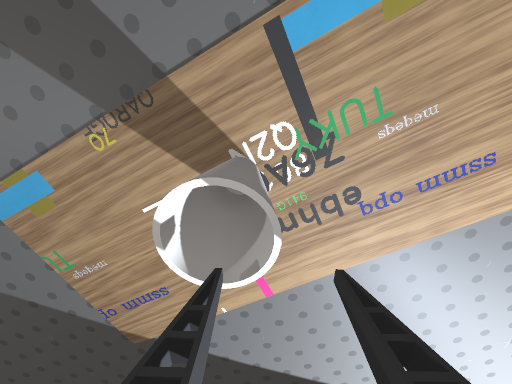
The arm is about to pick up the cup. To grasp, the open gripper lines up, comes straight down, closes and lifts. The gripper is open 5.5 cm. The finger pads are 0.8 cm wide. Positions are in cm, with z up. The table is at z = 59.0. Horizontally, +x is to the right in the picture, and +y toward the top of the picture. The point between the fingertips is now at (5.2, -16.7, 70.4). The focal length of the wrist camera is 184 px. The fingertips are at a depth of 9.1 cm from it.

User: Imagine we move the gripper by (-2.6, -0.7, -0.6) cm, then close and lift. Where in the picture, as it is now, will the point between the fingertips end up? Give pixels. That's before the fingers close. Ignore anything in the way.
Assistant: (228, 276)

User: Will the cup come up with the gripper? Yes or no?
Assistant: No

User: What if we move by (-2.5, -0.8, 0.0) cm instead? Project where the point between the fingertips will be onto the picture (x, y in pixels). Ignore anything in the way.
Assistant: (228, 287)

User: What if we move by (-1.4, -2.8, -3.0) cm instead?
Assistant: (252, 273)
